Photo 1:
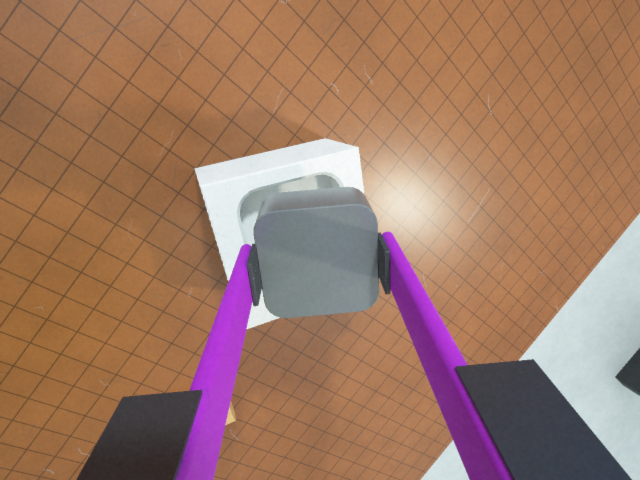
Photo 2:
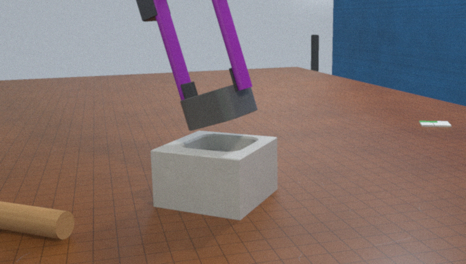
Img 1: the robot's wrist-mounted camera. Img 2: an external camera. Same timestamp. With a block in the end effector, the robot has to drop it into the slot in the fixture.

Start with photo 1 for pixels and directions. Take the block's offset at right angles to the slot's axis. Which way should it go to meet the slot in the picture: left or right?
Left
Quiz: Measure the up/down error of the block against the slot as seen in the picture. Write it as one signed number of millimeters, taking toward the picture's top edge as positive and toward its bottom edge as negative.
+2.1 mm
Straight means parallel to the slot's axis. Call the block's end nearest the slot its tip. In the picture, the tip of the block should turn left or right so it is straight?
left
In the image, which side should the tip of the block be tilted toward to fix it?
Left
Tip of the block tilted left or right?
Right
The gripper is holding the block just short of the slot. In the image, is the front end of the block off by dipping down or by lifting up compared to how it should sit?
up
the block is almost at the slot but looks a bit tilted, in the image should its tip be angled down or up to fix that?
its tip should be angled down.
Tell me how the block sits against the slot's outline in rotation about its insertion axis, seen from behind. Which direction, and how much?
Clockwise, 5 degrees
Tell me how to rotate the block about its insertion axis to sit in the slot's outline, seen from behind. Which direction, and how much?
Counterclockwise, 5 degrees
